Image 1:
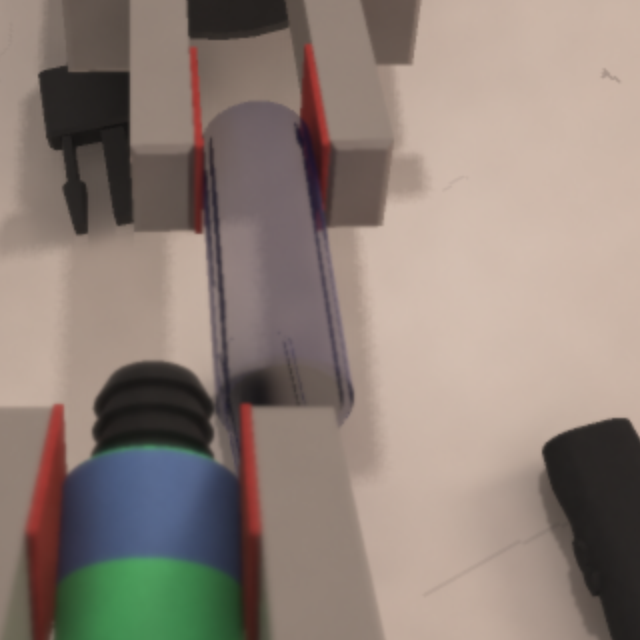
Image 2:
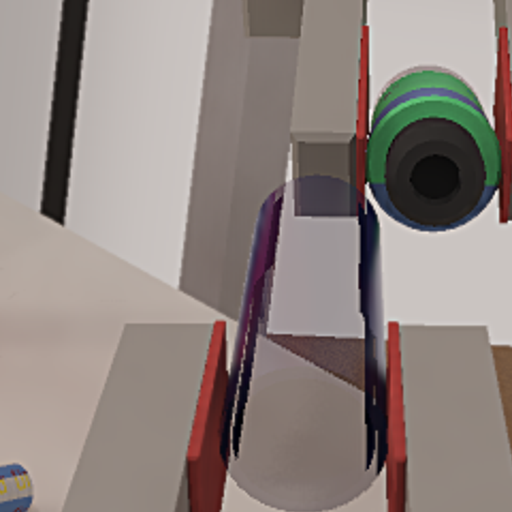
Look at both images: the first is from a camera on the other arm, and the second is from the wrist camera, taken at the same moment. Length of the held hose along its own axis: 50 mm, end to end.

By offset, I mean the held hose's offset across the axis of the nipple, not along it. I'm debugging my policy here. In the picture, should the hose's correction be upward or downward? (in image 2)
Upward
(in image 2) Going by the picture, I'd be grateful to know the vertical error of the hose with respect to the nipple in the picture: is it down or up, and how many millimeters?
Down, 7 mm
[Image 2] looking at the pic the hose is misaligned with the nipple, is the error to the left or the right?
to the left
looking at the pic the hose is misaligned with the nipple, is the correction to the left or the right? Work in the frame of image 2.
to the right
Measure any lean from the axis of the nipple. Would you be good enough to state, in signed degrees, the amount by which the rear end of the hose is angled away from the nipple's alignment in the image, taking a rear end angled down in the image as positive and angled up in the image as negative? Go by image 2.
+11°
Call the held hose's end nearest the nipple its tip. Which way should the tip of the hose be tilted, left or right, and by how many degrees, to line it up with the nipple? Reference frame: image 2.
Right, 2 degrees
